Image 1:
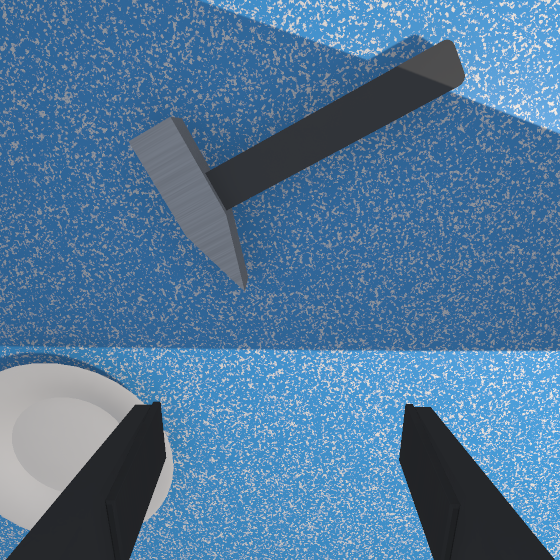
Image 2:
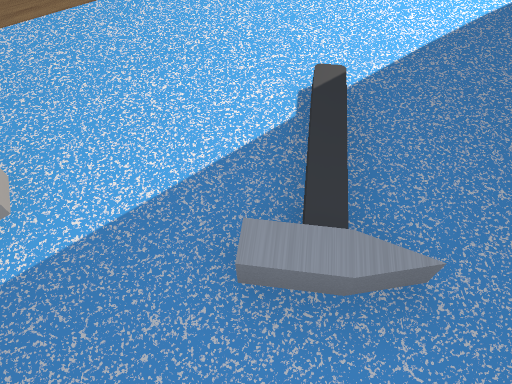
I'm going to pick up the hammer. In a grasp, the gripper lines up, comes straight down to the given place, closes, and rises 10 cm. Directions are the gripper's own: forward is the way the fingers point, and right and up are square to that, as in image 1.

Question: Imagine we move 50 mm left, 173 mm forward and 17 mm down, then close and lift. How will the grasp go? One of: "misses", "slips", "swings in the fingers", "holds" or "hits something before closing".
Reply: swings in the fingers

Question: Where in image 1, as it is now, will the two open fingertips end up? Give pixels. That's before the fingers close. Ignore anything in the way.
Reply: (159, 277) and (253, 278)
